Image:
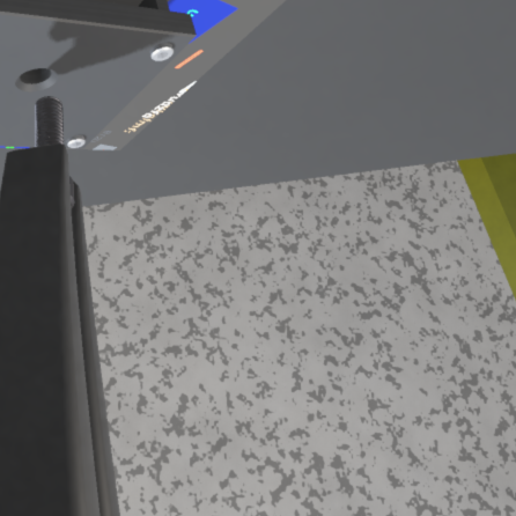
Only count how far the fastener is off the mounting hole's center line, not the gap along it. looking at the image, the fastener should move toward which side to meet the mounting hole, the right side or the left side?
the left side

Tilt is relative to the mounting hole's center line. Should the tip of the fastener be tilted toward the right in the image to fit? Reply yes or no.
no

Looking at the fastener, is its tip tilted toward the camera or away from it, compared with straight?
away

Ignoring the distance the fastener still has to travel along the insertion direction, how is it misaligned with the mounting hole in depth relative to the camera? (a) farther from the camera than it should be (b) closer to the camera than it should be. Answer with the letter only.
b
